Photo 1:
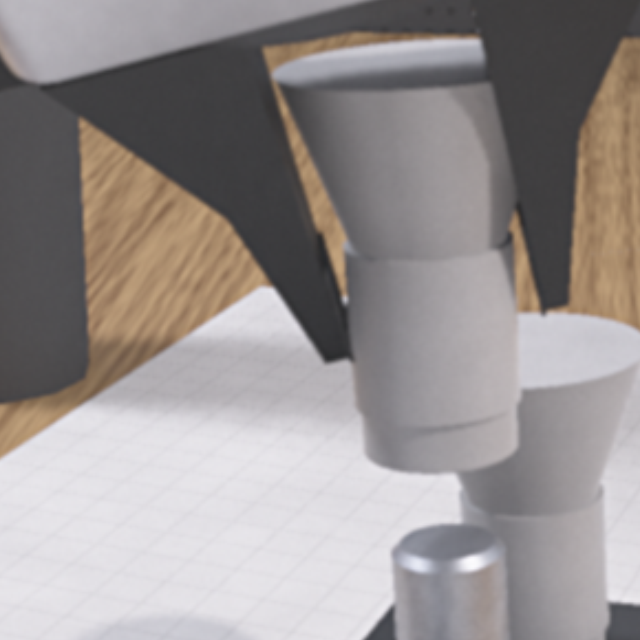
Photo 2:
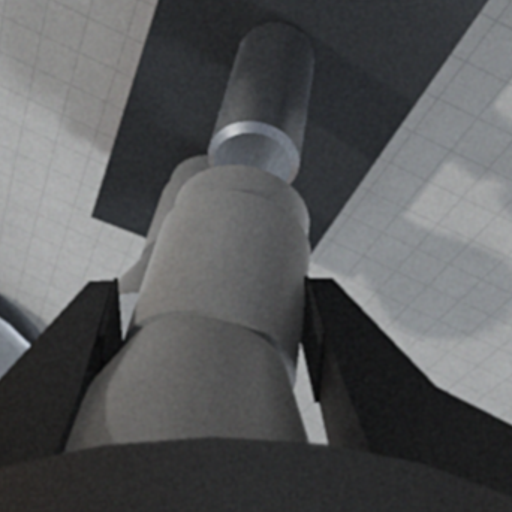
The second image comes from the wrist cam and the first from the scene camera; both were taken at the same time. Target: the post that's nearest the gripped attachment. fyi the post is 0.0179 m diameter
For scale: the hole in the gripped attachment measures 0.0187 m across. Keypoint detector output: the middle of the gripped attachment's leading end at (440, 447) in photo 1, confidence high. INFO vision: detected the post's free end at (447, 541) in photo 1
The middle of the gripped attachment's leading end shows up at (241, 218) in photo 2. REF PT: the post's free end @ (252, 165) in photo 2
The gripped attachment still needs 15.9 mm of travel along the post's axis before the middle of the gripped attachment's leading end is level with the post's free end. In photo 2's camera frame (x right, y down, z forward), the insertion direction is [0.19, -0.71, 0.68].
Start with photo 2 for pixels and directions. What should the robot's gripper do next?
It's lined up and straight, so push it straight on.
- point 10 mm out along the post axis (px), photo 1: (443, 482)
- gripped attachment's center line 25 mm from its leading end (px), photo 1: (431, 292)
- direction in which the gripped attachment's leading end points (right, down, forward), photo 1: [0.07, 0.95, 0.29]
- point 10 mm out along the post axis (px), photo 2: (244, 198)
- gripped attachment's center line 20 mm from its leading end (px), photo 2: (222, 301)
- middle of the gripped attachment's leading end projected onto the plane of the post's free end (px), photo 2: (252, 164)
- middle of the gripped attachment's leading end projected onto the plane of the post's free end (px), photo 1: (446, 542)
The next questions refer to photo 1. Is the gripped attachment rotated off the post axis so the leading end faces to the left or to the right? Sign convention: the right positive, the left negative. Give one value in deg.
0
